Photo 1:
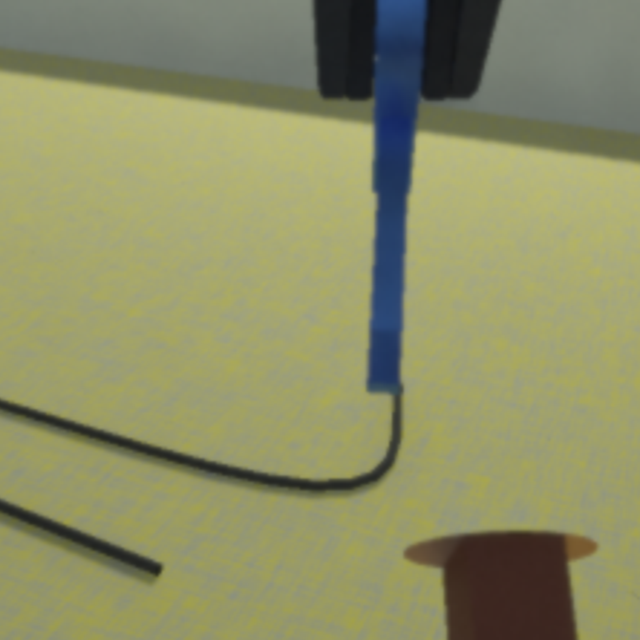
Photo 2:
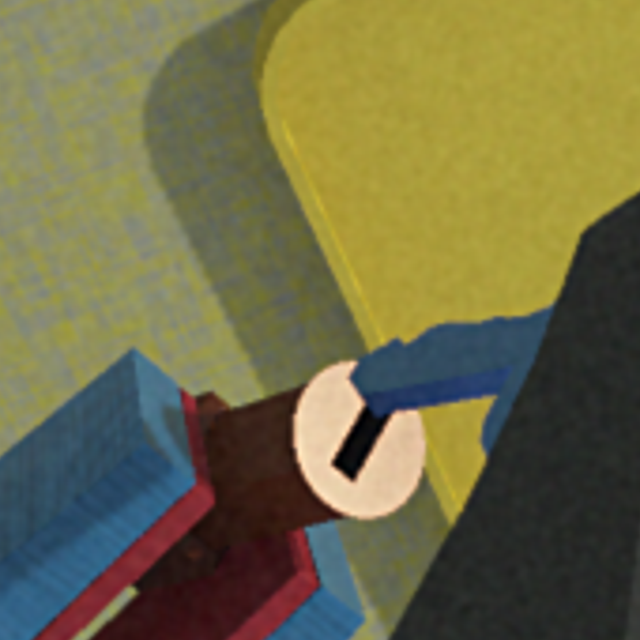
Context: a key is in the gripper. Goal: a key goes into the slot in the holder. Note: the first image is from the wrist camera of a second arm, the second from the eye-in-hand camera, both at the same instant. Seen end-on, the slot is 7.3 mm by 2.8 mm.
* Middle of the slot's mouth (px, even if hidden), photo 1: [499, 552]
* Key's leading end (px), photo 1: [383, 389]
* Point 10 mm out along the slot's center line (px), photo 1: [485, 404]
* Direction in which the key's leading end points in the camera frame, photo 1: [-0.09, 0.86, -0.50]
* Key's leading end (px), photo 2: [362, 378]
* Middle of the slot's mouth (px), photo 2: [361, 439]
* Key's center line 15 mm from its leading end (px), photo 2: [502, 351]
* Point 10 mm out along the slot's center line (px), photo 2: [437, 417]
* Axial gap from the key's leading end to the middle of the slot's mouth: 10.4 mm
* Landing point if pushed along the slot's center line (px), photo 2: [284, 403]
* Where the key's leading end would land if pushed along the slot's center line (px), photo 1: [391, 545]
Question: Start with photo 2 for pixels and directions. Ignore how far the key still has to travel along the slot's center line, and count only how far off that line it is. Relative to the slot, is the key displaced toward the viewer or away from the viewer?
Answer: Toward the viewer
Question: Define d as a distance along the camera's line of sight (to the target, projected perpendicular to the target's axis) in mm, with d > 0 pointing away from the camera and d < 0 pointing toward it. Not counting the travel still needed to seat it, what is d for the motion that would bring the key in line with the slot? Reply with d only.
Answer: 6.2
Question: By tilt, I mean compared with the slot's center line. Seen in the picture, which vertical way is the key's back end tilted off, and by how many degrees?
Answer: Down, 4°
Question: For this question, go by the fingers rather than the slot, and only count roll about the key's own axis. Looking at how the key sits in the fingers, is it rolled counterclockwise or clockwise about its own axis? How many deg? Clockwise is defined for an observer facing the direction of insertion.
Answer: Clockwise, 4°
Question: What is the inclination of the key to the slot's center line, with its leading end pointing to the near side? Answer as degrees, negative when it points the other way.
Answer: 3
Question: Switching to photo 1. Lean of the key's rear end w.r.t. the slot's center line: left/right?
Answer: Right
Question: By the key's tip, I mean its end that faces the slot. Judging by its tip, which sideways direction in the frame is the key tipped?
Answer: Left
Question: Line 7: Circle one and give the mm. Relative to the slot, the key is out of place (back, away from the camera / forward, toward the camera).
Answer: Forward, toward the camera, 3.2 mm
